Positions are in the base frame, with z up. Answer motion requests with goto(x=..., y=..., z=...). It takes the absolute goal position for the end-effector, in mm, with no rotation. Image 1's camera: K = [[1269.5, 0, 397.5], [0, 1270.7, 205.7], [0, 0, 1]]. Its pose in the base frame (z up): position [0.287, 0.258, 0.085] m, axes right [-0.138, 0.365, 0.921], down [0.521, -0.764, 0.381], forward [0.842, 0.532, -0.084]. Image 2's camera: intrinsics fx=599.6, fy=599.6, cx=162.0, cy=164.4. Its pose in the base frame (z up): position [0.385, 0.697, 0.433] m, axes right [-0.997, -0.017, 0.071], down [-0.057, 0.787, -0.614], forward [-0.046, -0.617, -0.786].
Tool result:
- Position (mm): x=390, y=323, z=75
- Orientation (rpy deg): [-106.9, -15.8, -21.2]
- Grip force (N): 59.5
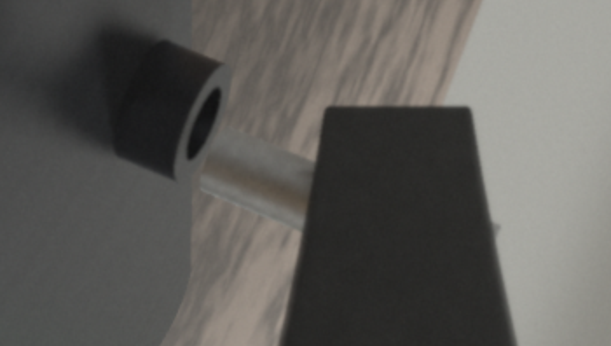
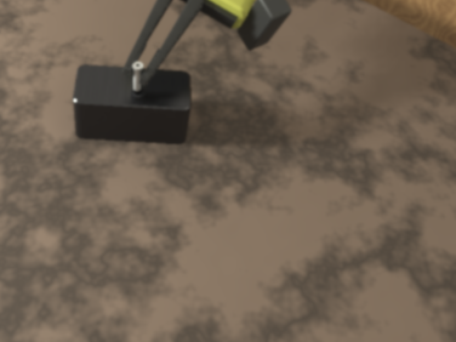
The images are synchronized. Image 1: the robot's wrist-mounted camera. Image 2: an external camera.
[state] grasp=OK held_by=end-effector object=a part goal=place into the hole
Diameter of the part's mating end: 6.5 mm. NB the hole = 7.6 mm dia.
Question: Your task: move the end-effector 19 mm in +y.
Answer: goto(x=390, y=342, z=75)

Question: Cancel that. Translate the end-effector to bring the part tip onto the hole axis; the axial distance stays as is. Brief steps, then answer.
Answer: Now at x=390, y=323, z=75
Move by x=-1, y=2, z=0
x: 390 - 1 = 389
y: 323 + 2 = 325
z: 75 + 0 = 75
Answer: goto(x=389, y=325, z=75)
